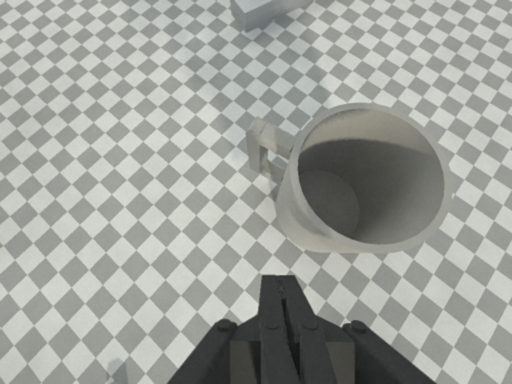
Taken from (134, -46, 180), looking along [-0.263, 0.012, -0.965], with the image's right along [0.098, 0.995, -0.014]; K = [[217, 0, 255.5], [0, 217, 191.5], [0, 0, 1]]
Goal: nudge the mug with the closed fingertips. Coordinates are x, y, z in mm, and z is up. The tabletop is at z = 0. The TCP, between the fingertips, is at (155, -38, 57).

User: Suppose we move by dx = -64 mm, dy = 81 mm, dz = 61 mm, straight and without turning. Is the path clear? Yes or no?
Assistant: No

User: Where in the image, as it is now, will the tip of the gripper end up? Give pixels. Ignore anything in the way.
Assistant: (510, 91)
